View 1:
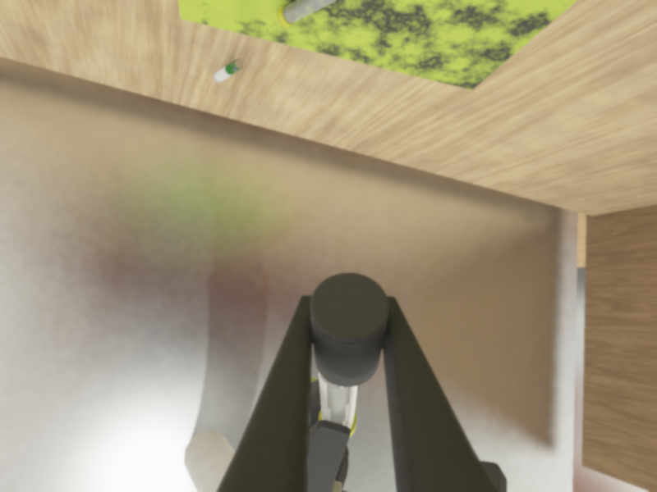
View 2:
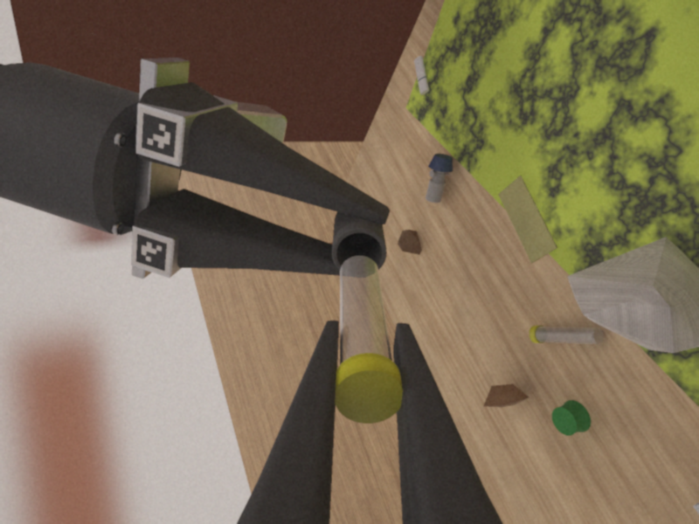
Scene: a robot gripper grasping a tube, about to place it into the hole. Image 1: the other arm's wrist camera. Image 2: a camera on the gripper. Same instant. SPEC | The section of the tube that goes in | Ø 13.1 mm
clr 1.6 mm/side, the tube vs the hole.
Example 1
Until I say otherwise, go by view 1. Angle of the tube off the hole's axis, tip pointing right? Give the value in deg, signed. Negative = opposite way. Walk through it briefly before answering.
Tip at [338, 366]
50 mm back along its center line: [337, 414]
If it were straight, that would be at [338, 417]
The difference has a component of 0.4 px left
At about 2.47 px/mm, that's 0.4 / 2.47 = 0.2 mm
Its back end leans asin(0.2 / 50) = 0° that way
Final answer: 0

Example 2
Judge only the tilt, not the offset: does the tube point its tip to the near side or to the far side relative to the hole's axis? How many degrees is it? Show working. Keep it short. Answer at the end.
Tip at [338, 366]
50 mm back along its center line: [337, 414]
If it were straight, that would be at [338, 417]
The difference has a component of 2.3 px to the far side
At about 2.52 px/mm, that's 2.3 / 2.52 = 0.9 mm
Its back end leans asin(0.9 / 50) = 1° that way, so its tip points to the near side
Final answer: Near side, 1°

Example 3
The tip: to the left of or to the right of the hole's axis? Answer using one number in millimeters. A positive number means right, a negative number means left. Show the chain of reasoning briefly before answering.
Tip at [338, 366], hole at [346, 355]
Gap along the axis ≈ 9.2 mm
Pushed straight in, it lands at [339, 354]
Its miss has a component of 7.8 px left
Scale that way ≈ 3.33 px/mm
Offset = 7.8 / 3.33 = 2.3 mm
Final answer: -2.3

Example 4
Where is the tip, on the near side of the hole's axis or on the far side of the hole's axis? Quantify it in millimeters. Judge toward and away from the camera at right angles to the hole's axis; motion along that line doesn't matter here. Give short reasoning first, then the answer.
View 1: tip at [338, 366], hole at [346, 355]
View 2: tip at [359, 271], hole at [359, 253]
Let g be the gap along the axis, d the offset away from view 1's camera, and s the offset to the right in view 1
s ≈ -2.4 mm
In view 1 it looks 3.7 mm out along the axis: 0.41 g - 0.91 d - 0.02 s = 3.7
In view 2 it looks 6.1 mm out along the axis: 0.43 g + 0.22 d - 0.88 s = 6.1
Solving: g = 9.2 mm, d = 0.1 mm
Final answer: Far side, 0.1 mm
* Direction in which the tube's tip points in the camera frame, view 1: [-0.01, -0.61, -0.79]
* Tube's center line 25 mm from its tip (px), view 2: [362, 311]
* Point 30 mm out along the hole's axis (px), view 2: [361, 296]
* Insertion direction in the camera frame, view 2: [0.00, -0.44, 0.90]
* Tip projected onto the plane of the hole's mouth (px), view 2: [358, 259]

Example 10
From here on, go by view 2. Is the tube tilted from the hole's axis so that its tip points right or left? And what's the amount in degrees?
Left, 1°

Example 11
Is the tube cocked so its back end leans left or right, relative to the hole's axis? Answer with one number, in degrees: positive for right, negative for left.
1
